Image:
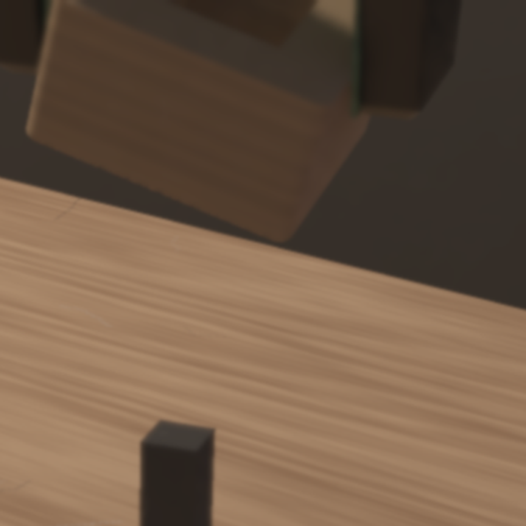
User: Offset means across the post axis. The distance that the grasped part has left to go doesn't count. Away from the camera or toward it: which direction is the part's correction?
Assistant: Away from the camera.
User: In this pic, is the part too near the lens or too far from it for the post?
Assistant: Too near
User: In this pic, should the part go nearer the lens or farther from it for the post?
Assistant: Farther
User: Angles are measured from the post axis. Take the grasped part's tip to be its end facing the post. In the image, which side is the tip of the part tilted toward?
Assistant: Left
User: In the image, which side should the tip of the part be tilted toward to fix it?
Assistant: Right
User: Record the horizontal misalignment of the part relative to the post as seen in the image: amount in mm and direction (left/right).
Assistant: 1.9 mm right
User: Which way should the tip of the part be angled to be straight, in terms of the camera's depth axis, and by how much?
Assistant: Toward the camera, 14°
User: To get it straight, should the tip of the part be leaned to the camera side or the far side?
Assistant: Lean it 14° to the camera side.
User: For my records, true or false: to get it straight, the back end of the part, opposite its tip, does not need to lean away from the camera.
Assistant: False
